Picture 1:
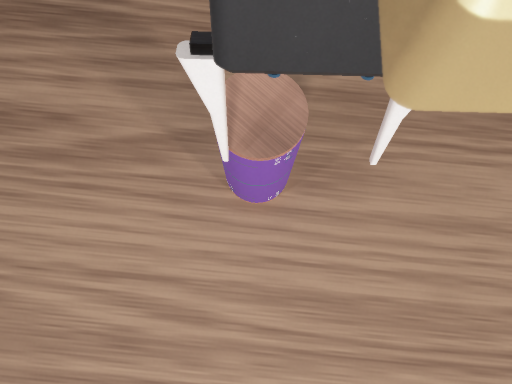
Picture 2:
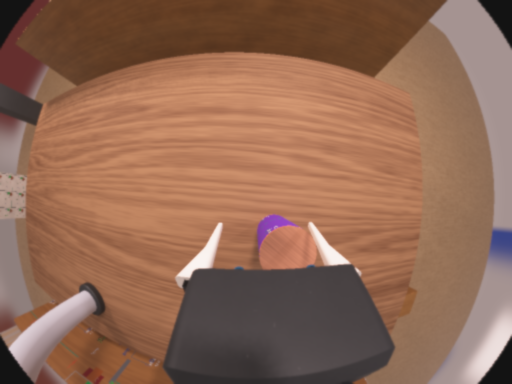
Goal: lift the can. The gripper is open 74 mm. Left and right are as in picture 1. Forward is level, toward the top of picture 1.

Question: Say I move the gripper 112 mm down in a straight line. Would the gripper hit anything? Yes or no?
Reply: Yes
